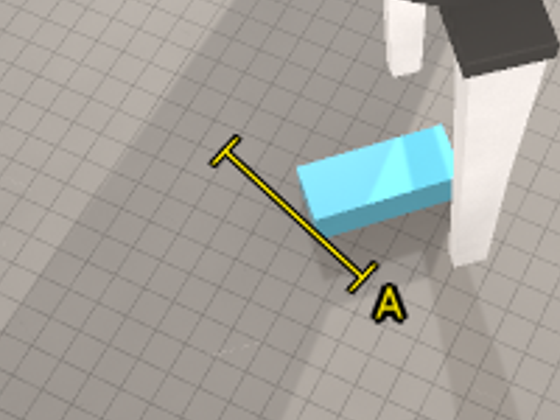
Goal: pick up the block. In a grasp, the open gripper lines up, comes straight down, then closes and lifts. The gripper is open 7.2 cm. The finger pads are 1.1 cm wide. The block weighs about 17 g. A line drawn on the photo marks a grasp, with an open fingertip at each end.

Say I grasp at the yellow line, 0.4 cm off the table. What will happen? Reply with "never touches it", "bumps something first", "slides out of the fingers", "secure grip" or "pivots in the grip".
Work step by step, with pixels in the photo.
Open fingertips: (225, 151) and (362, 277)
Way in: clear.
The fingers overlap it by 1.2 cm from their tips.
They meet a corner or a slope.
That's too steep for friction to hold.
Answer: slides out of the fingers
